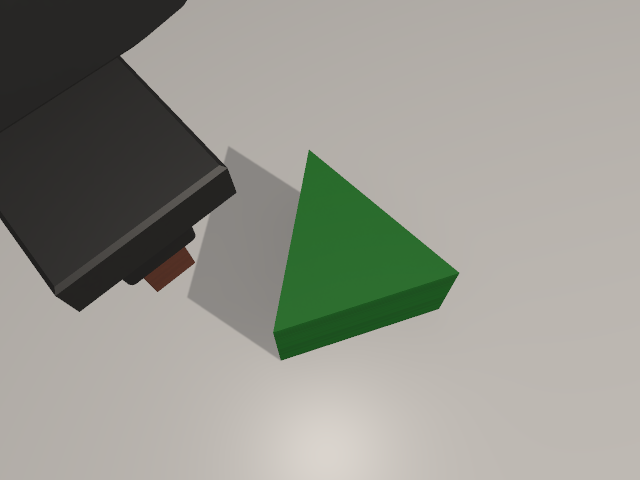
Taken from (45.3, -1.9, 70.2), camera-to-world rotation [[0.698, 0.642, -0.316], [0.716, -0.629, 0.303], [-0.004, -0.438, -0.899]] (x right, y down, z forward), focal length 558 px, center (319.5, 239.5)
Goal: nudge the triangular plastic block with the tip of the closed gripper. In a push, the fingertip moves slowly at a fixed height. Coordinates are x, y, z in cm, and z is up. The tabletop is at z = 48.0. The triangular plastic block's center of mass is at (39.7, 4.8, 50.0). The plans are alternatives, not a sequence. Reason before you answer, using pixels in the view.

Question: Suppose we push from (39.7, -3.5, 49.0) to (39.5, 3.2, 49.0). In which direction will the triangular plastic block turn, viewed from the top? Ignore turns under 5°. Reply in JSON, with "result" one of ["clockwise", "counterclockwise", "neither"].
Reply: Center of mass: (344, 267)
Path: (183, 423) to (313, 299)
Looking along the push, its line passes 0.2 cm left of the center of mass.
The fingertip meets that side 54° from head-on, so it slides along it, and the force ends up right of the center of mass.
That turns it counterclockwise.
Answer: {"result": "counterclockwise"}

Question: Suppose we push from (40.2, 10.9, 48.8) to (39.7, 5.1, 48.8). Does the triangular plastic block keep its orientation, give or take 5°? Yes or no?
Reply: Center of mass: (344, 267)
Path: (447, 196) to (349, 272)
Looking along the push, its line passes 0.1 cm right of the center of mass.
That leaves almost no lever to turn it.
Answer: Yes

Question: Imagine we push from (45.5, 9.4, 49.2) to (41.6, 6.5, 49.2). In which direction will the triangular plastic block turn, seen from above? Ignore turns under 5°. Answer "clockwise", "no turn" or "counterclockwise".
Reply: Center of mass: (344, 267)
Path: (526, 296) to (406, 279)
Looking along the push, its line passes 0.2 cm right of the center of mass.
The fingertip meets that side 54° from head-on, so it slides along it, and the force ends up left of the center of mass.
That turns it clockwise.
Answer: clockwise

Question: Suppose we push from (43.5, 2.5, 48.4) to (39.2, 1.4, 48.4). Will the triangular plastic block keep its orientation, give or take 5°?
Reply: Center of mass: (344, 267)
Path: (370, 386) to (275, 328)
Looking along the push, its line passes 3.2 cm left of the center of mass.
Pushing on the left turns it clockwise.
Answer: No.

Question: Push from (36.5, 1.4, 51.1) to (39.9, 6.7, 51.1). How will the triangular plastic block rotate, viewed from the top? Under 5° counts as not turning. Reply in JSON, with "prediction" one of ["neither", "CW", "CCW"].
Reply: Center of mass: (344, 267)
Path: (220, 256) to (383, 226)
Looking along the push, its line passes 0.9 cm left of the center of mass.
Pushing on the left turns it clockwise.
Answer: {"prediction": "CW"}

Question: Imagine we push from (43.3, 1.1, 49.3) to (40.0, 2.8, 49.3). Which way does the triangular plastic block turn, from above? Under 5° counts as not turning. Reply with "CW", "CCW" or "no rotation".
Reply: Center of mass: (344, 267)
Path: (342, 403) to (314, 312)
Looking along the push, its line passes 1.6 cm left of the center of mass.
Pushing on the left turns it clockwise.
Answer: CW
